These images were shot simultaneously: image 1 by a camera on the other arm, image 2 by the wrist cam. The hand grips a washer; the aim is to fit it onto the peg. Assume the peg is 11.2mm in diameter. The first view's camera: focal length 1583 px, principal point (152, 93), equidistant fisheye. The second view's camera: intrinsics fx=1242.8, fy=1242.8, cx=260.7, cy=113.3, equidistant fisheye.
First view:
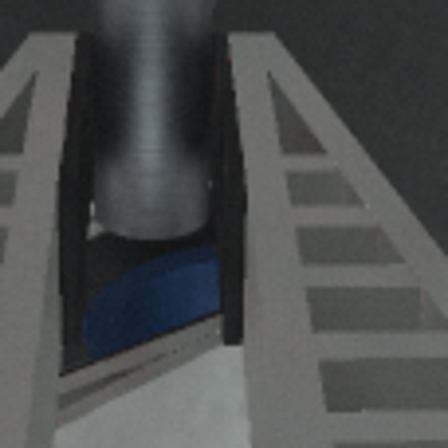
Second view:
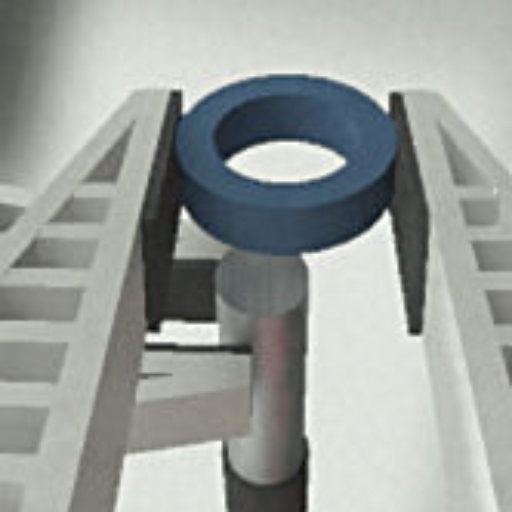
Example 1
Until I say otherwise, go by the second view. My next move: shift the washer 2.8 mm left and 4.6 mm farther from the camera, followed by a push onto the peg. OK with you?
No. That move goes the wrong way. Tilt the washer's tail end 12° closer to the camera, pivoting on its leading end. Shift the washer 2.8 mm left and 4.6 mm closer to the camera. Then push it straight on.
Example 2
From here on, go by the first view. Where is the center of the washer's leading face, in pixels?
(197, 300)
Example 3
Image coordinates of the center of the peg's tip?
(152, 212)
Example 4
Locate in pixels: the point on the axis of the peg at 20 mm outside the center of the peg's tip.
(152, 384)
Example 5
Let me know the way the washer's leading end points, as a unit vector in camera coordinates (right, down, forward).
[-0.21, -0.91, -0.37]
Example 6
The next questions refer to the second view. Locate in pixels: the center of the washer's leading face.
(286, 185)
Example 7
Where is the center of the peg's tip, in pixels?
(262, 277)
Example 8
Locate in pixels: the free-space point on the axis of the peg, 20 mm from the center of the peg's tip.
(260, 169)
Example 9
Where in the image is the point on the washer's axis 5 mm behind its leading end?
(286, 149)
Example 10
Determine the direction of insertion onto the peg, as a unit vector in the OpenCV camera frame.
[0.01, 0.67, 0.74]
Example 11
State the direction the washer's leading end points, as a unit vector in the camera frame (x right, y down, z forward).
[0.02, 0.81, 0.59]
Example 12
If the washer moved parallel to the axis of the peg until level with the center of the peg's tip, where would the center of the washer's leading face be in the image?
(286, 245)
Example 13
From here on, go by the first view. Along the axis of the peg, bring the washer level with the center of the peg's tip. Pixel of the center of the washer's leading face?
(199, 199)
